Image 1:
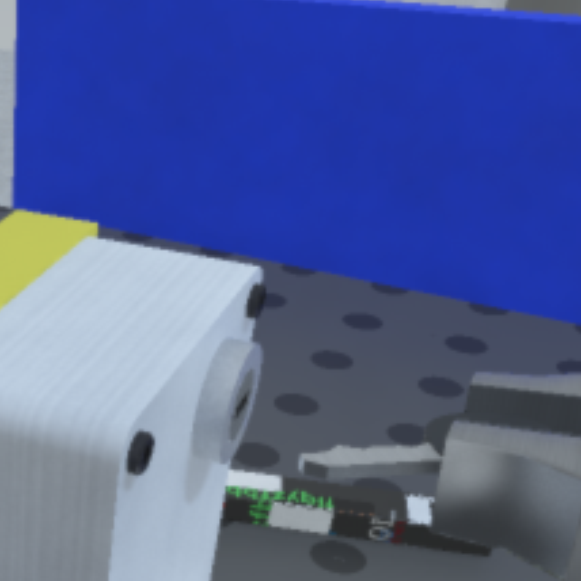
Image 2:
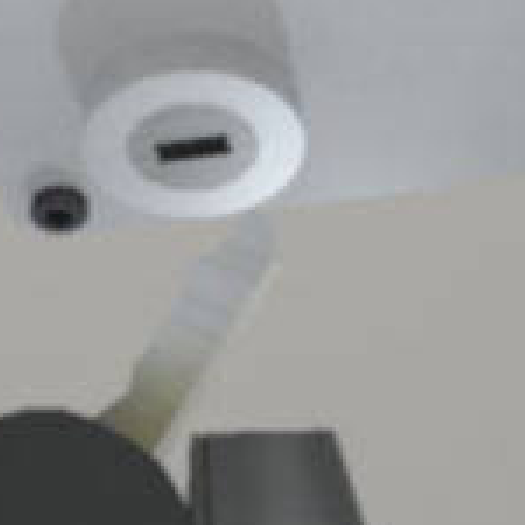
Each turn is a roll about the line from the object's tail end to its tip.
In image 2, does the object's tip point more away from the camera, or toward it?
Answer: Away
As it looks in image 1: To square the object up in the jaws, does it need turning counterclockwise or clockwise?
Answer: Counterclockwise
